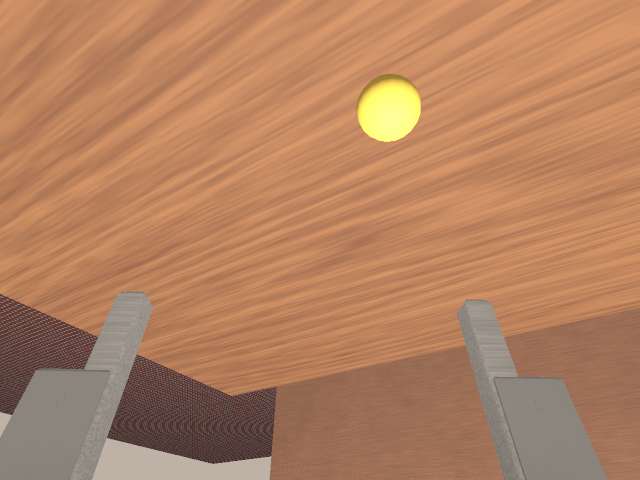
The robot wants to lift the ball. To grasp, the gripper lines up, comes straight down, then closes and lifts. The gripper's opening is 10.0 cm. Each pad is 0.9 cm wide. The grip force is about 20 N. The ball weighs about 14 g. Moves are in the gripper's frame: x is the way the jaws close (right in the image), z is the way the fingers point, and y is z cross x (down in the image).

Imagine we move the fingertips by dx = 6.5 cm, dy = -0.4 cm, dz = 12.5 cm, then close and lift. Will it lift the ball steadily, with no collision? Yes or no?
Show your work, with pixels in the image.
Open fingertips: (339, 102) and (517, 109)
Their height above the table: 1.8 cm
Way in: clear.
The fingers overlap it by 1.7 cm from their tips.
Width at the pads: 3.4 cm
Once gripped, the pads press on it about 10° from head-on.
Weight: about 14 g
Center of mass: (388, 108), 0.3 cm horizontally from the middle of where it's gripped
The pads can hold that.
Answer: Yes
